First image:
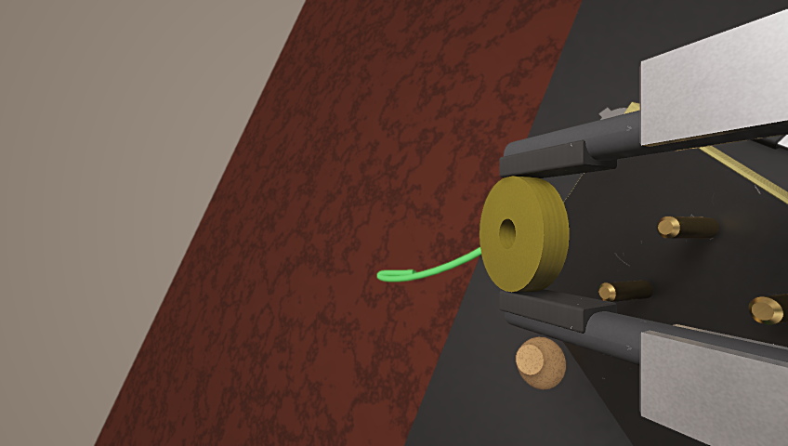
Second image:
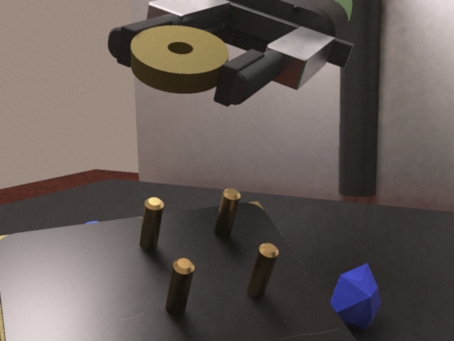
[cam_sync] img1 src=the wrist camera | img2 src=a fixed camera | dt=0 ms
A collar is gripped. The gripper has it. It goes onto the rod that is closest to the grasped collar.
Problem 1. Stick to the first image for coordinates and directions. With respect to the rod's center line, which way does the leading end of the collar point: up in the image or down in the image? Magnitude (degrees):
1° down

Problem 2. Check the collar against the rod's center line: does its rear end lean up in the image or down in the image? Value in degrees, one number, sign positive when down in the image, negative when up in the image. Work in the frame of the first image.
-1

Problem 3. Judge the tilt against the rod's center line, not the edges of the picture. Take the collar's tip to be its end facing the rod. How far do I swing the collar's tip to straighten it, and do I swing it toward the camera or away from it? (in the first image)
8°, away from the camera
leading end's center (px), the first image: (530, 234)
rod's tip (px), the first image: (665, 227)
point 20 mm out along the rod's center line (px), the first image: (636, 227)
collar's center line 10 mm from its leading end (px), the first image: (507, 233)
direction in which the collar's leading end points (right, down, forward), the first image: [0.96, 0.02, 0.26]
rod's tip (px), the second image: (154, 201)
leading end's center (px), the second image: (179, 67)
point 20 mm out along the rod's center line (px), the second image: (158, 172)
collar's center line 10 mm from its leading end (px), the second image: (180, 48)
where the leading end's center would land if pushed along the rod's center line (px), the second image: (159, 203)
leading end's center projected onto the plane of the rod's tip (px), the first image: (664, 233)

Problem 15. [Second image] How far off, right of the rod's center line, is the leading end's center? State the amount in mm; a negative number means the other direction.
3
